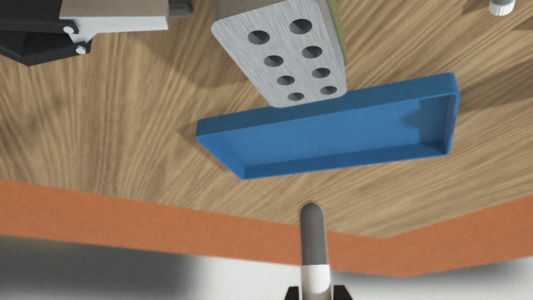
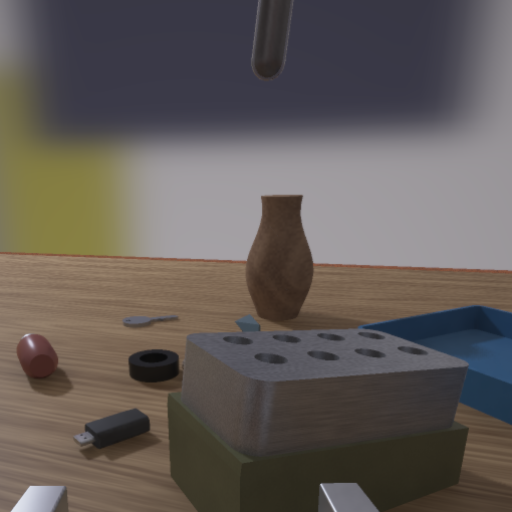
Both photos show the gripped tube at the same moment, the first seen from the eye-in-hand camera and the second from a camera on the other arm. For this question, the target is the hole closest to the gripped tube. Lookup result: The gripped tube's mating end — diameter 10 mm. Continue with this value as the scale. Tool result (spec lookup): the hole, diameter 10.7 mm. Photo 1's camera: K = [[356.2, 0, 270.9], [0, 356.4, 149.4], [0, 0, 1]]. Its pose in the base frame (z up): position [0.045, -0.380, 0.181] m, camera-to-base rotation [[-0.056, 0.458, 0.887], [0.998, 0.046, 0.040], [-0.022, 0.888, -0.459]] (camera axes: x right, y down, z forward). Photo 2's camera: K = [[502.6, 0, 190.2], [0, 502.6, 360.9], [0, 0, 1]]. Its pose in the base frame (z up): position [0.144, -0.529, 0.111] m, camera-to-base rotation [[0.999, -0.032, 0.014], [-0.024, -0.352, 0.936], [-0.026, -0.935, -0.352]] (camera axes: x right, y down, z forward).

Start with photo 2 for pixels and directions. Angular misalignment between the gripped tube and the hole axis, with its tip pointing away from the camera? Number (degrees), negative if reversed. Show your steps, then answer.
If it were straight, the gripped tube would be seen about 102° from end-on
It's seen about 103° from end-on
Its rear end leans 103 - 102 = 1° farther from the camera, so its tip points closer to the camera
=> -1

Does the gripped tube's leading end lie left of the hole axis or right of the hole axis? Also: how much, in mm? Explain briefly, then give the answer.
Tip at (265, 79), hole at (238, 340)
Gap along the axis ≈ 81.1 mm
Pushed straight in, it lands at (234, 340)
Its miss has a component of 3.9 px left
Scale that way ≈ 2.88 px/mm
Offset = 3.9 / 2.88 = 1.4 mm
=> left, 1.4 mm

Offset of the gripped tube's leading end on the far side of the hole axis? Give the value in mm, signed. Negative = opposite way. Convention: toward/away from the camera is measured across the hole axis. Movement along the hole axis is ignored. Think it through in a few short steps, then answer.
Photo 2: tip at (265, 79), hole at (238, 340)
Photo 1: tip at (310, 201), hole at (300, 26)
Let g be the gap along the axis, d the offset away from photo 2's camera, and s the offset to the right in photo 2
s ≈ -1.3 mm
In photo 2 it looks 78.3 mm out along the axis: 0.97 g + 0.25 d = 78.3
In photo 1 it looks -0.4 mm across the axis (right is positive): 0.95 d - 0.31 s = -0.4
Solving: g = 80.9 mm, d = -0.8 mm
=> -0.8
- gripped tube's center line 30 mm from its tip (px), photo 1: (316, 286)
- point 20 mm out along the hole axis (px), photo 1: (303, 64)
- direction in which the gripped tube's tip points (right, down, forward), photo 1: [-0.03, -0.94, 0.34]
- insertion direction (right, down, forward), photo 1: [-0.02, -0.94, 0.35]
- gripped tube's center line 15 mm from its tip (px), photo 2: (273, 22)
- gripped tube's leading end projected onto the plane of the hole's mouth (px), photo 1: (299, 24)

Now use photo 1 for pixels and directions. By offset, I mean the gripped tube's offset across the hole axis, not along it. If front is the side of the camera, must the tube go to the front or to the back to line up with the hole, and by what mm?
To the back, 1.6 mm.

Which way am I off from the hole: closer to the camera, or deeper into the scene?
Closer to the camera.

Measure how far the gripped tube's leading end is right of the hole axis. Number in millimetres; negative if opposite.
-0.4
